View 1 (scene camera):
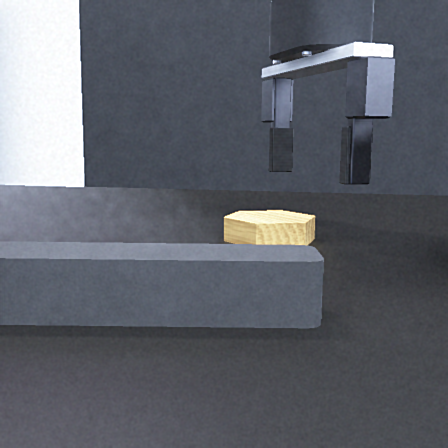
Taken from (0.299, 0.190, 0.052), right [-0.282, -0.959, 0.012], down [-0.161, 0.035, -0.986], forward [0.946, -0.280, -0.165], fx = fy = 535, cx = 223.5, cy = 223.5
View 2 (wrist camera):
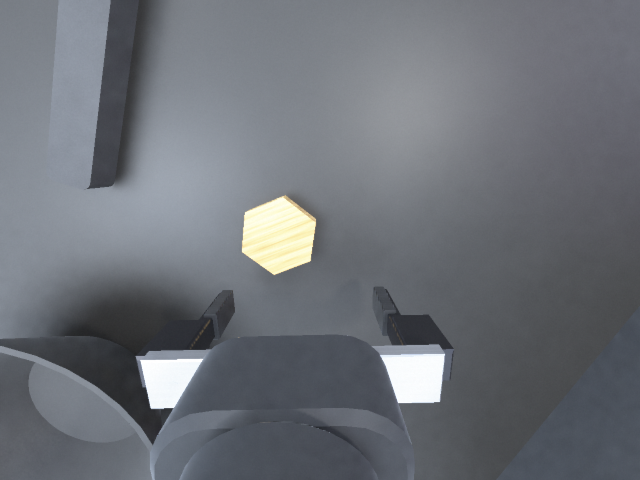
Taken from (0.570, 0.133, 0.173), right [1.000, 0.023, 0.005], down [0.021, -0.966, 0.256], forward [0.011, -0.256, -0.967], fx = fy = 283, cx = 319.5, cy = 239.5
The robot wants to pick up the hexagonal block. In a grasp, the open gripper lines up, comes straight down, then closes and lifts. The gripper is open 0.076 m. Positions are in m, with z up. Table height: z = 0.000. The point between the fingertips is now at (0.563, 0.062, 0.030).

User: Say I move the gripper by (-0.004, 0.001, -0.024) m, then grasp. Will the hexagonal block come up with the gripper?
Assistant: No.

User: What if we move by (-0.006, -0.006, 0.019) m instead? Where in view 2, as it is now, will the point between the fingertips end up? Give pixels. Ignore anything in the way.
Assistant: (288, 329)

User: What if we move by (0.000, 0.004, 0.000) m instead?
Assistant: (303, 292)

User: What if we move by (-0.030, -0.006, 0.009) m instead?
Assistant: (245, 316)

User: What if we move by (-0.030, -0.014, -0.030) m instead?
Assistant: (261, 297)

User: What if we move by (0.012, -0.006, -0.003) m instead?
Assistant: (324, 306)

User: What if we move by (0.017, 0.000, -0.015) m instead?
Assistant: (333, 288)

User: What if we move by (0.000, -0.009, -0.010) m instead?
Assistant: (304, 304)
